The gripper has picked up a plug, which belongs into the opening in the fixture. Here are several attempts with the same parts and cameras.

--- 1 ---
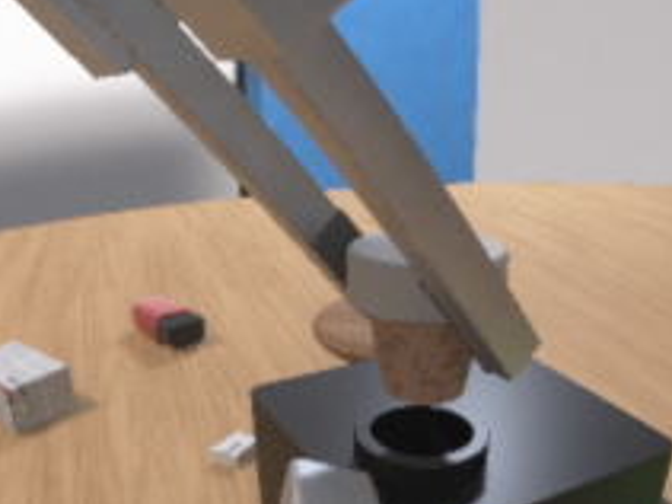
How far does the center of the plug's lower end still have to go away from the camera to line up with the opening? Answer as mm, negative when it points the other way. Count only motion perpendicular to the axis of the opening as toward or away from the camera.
0
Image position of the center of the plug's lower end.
(423, 386)
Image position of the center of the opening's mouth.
(422, 429)

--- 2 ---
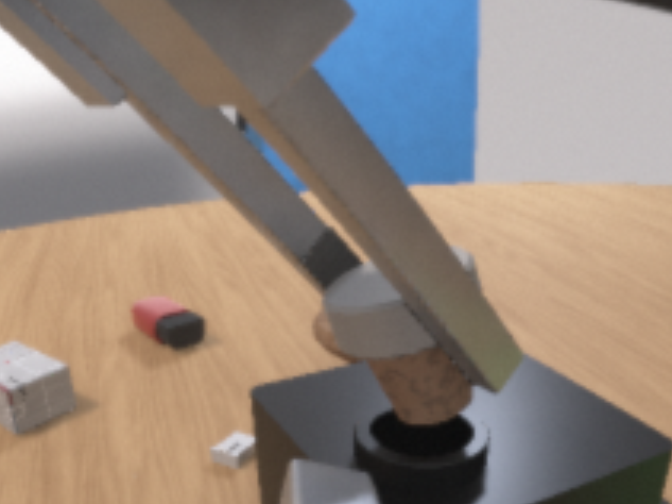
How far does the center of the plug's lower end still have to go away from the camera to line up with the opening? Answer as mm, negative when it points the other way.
-3
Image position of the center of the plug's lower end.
(435, 402)
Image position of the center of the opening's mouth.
(422, 429)

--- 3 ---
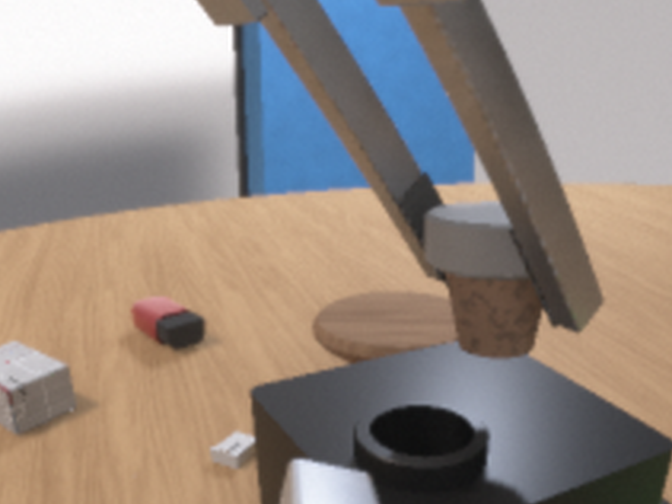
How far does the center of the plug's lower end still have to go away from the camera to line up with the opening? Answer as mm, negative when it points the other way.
-17
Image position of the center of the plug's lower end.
(496, 344)
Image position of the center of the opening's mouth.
(422, 429)

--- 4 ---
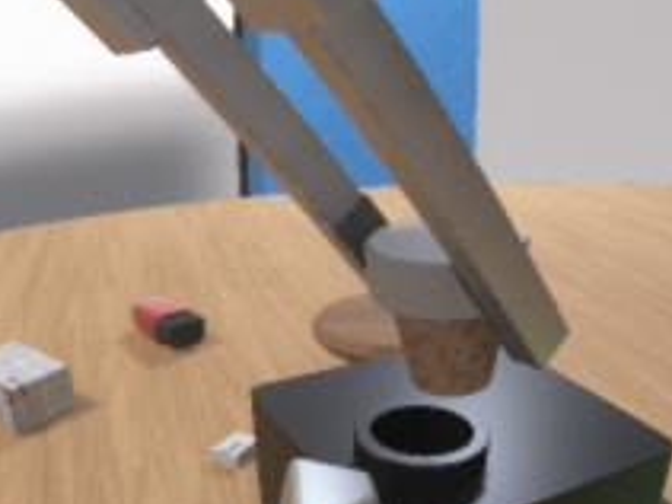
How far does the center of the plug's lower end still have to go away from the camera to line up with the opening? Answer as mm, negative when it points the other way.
0
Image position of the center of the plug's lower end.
(451, 376)
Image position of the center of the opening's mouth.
(422, 429)

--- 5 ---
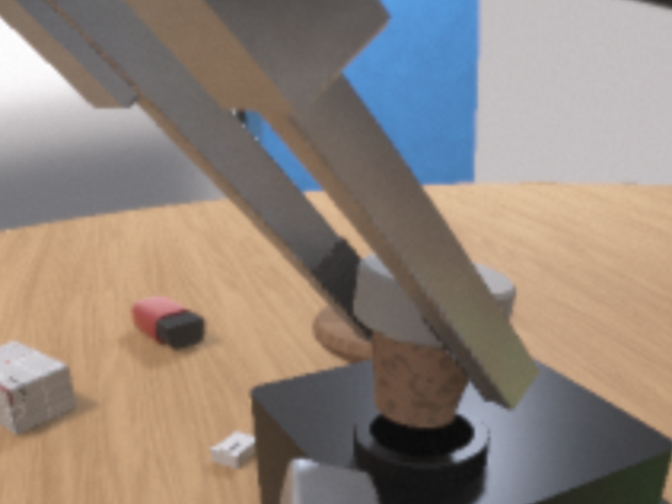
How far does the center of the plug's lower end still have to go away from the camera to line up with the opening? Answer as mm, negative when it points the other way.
1
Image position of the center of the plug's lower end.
(414, 408)
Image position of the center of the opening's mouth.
(422, 429)

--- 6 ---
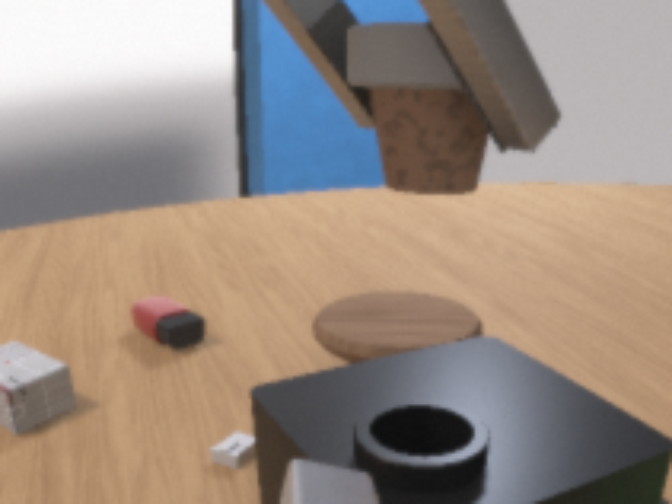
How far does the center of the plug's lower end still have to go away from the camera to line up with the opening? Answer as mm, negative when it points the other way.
0
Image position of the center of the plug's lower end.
(431, 186)
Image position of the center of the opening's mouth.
(422, 429)

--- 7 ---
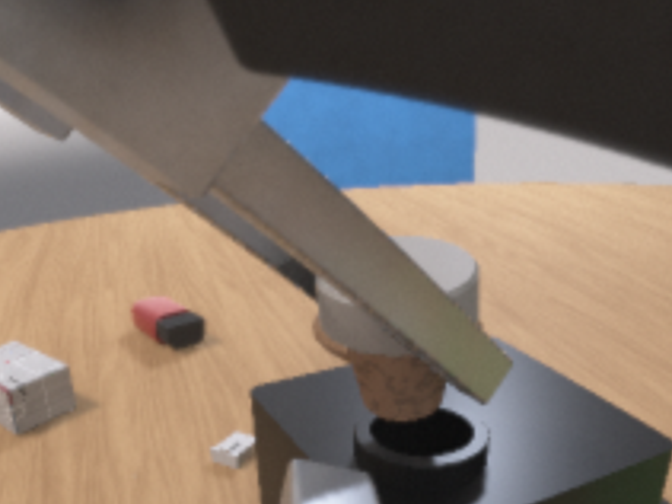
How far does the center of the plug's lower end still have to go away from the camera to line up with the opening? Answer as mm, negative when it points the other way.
0
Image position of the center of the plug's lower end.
(403, 396)
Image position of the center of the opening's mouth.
(422, 429)

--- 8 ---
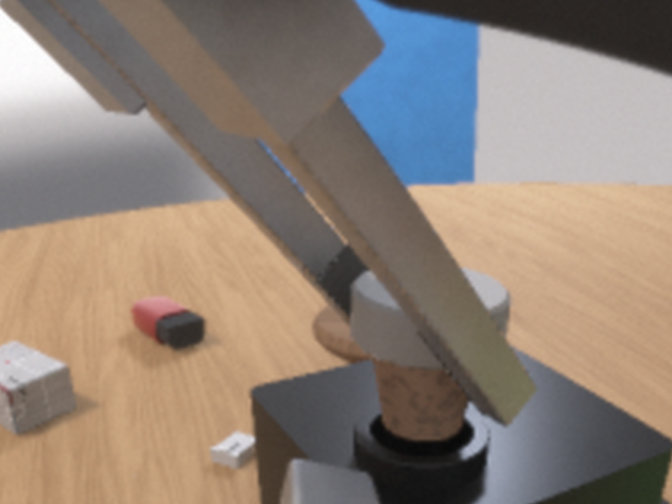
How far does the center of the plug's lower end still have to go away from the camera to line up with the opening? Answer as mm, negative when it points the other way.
0
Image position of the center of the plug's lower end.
(422, 419)
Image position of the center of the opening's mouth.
(422, 429)
